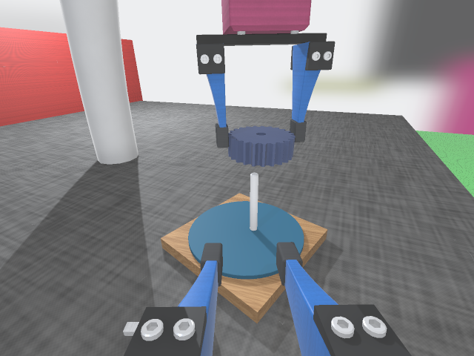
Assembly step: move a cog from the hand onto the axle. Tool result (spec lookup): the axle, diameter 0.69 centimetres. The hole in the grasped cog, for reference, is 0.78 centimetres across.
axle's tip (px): [254, 173]
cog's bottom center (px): [260, 154]
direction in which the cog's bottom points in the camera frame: [0.00, 0.90, 0.44]
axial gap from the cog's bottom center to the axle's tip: 15.7 mm
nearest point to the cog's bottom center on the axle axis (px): [254, 156]
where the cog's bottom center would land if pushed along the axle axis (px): [259, 171]

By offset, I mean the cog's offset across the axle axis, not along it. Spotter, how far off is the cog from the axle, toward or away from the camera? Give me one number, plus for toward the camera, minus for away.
-4.8 mm
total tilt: 1 degree
